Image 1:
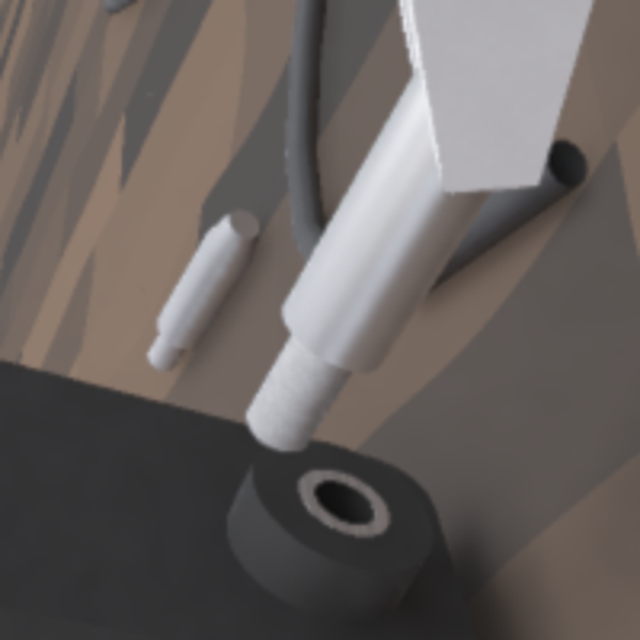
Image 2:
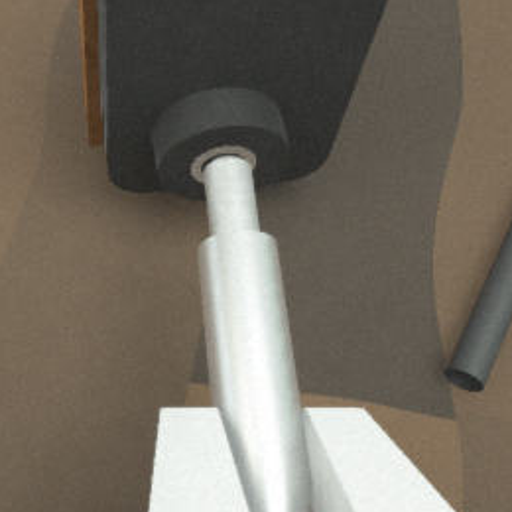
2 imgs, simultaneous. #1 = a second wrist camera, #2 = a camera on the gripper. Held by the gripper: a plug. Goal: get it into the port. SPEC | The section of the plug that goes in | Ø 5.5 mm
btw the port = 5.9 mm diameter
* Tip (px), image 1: (273, 435)
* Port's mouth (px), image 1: (344, 502)
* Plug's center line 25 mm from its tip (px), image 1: (423, 185)
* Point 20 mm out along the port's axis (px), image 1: (444, 319)
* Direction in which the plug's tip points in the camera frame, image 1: [-0.50, 0.65, 0.57]
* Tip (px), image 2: (226, 164)
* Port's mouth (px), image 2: (223, 165)
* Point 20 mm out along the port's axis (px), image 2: (251, 303)
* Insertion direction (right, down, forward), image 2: [-0.05, -0.83, 0.55]
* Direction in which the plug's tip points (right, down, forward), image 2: [0.00, -0.87, 0.50]
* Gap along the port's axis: 6.2 mm
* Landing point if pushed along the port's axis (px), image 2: (218, 123)
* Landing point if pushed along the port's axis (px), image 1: (246, 490)
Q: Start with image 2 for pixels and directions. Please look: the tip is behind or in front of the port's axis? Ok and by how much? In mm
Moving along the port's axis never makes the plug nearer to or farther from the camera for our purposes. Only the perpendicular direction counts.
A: In front, 9.5 mm
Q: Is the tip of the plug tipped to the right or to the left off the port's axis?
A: Right
